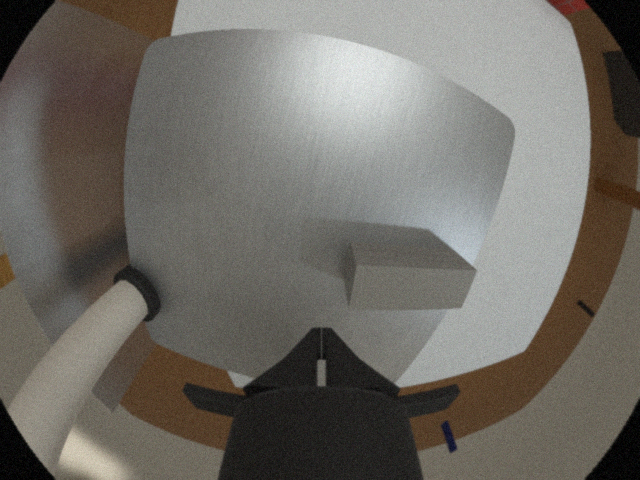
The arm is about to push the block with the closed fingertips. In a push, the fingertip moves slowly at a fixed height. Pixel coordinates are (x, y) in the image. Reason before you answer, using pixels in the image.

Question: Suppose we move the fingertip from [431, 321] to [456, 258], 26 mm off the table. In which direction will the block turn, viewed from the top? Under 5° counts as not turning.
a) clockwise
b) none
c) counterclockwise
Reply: Center of mass: [409, 276]
Looking along the push, its line passes 49 mm right of the center of mass.
Pushing on the right turns it counterclockwise.
Answer: c
